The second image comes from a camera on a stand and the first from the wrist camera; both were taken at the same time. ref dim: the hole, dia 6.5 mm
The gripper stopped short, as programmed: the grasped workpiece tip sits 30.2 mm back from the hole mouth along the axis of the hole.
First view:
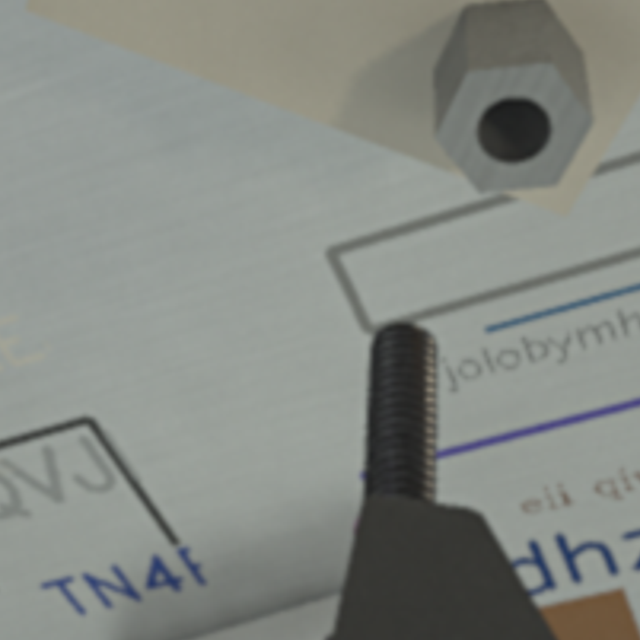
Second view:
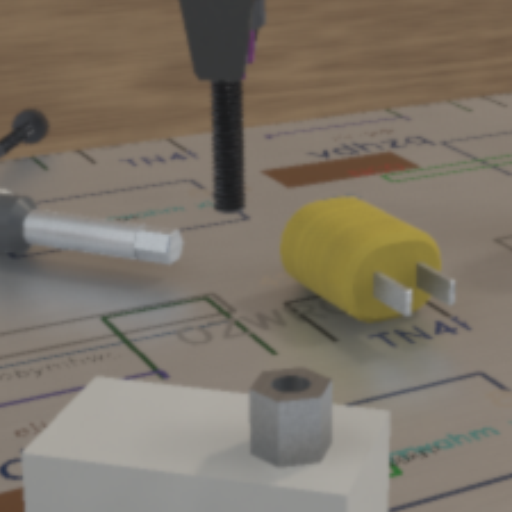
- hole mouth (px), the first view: (514, 130)
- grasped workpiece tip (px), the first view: (403, 345)
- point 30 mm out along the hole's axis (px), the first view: (532, 353)
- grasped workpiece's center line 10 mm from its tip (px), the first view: (400, 446)
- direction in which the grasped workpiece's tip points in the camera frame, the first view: [0.02, -0.78, 0.63]
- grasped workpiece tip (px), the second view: (229, 208)
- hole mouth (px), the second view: (291, 384)
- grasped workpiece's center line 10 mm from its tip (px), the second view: (228, 147)
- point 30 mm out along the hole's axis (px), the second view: (290, 208)
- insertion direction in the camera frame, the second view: [-0.02, 0.95, 0.32]
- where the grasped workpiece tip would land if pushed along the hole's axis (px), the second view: (232, 385)
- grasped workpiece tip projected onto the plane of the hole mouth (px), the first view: (405, 121)

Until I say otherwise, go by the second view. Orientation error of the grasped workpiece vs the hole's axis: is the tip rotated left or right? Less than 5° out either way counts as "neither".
neither

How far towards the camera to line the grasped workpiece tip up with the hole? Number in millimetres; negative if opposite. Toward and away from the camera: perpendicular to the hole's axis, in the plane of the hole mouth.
-0.1

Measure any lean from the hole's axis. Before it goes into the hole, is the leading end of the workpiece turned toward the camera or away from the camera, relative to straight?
away

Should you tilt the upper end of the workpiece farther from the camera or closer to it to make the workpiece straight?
farther

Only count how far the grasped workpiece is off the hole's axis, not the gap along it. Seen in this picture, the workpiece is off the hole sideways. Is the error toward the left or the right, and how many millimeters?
Toward the left, 9.4 mm

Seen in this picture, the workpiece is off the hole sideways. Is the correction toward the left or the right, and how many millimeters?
Toward the right, 9.4 mm
